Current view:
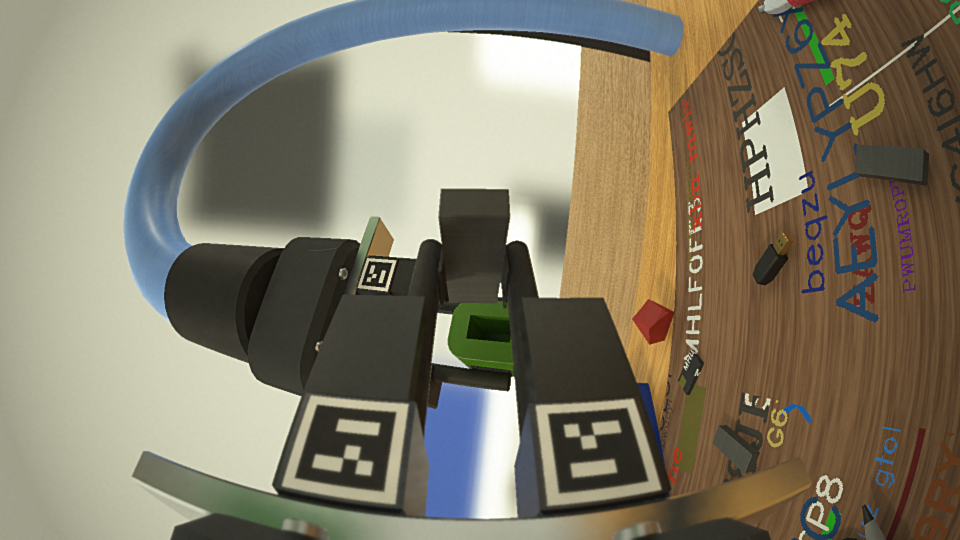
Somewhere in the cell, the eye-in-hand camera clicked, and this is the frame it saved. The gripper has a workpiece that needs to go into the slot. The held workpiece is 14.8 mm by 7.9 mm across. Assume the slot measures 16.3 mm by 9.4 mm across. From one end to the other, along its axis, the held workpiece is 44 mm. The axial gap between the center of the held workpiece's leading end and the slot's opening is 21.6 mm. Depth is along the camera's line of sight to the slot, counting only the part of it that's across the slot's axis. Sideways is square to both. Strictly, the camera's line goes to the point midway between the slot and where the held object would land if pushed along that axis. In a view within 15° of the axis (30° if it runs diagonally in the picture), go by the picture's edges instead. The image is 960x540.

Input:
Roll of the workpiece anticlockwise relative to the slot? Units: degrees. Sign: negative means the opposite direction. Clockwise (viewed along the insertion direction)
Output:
10
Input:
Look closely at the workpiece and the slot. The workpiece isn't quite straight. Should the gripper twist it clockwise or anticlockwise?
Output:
clockwise
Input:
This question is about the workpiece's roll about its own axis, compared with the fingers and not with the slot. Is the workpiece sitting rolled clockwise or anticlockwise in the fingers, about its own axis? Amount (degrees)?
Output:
0°
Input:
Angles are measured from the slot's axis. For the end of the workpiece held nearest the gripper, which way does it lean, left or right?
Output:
right
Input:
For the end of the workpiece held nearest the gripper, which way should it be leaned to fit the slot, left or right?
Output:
left
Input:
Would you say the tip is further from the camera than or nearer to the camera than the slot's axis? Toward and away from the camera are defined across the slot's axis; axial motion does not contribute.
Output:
Further
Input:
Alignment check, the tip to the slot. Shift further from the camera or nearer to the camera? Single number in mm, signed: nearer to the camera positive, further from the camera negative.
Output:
4.6
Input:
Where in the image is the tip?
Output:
(473, 292)
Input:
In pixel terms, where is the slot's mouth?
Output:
(489, 328)
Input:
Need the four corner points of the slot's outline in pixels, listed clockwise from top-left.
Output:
(470, 314), (513, 318), (509, 342), (465, 338)
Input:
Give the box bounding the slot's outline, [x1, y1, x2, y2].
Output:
[465, 314, 513, 342]
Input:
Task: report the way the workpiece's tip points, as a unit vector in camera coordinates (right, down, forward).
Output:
[-0.02, 0.48, 0.88]
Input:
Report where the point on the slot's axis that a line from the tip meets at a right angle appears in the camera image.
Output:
(475, 306)
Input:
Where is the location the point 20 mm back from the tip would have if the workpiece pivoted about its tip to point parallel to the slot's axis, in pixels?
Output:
(455, 261)
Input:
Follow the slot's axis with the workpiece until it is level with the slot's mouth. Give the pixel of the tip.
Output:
(487, 316)
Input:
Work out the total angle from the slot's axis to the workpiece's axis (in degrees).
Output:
14
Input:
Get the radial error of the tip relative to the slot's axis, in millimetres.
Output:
4.9
